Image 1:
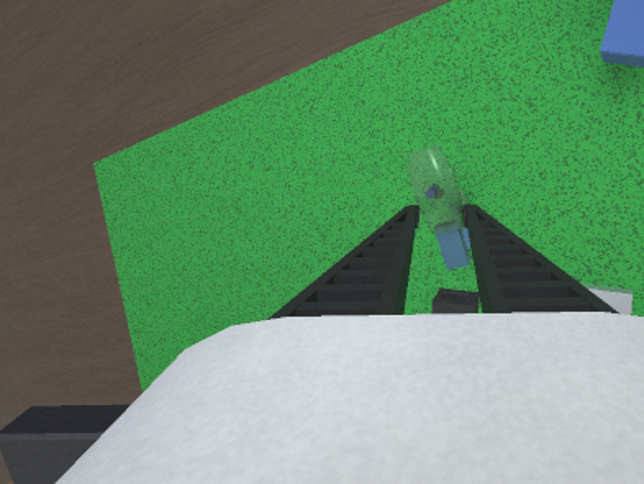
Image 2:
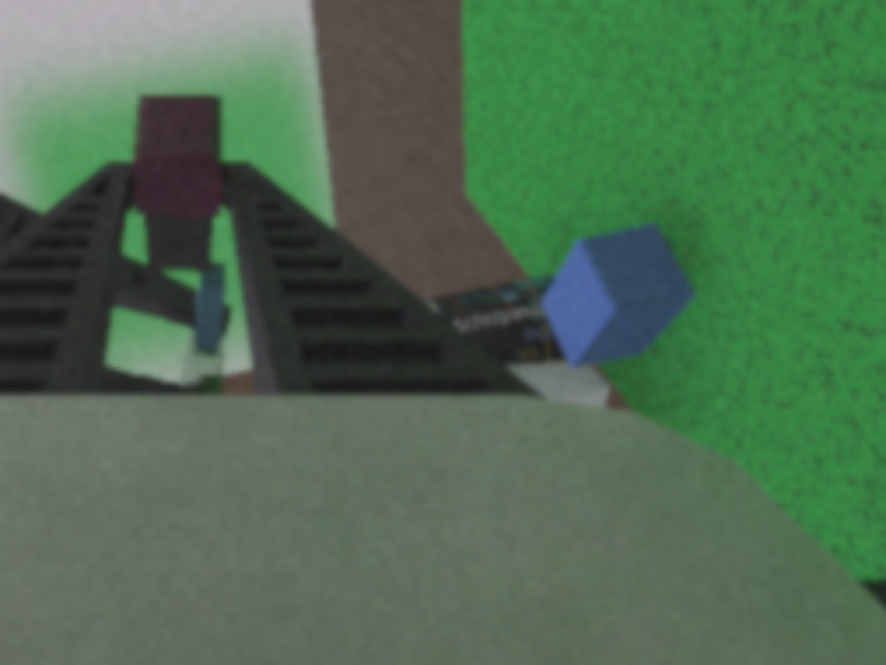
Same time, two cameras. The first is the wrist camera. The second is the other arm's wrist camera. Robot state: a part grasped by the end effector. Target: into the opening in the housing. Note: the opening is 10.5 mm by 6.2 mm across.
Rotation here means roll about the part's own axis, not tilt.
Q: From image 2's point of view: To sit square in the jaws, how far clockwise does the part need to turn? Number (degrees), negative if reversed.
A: +13
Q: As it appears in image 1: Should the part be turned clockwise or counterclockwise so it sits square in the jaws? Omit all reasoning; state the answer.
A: Counterclockwise
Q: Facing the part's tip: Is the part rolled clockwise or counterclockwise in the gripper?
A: Counterclockwise
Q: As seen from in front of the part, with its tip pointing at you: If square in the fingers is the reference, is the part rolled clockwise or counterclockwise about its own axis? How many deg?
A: Counterclockwise, 13°
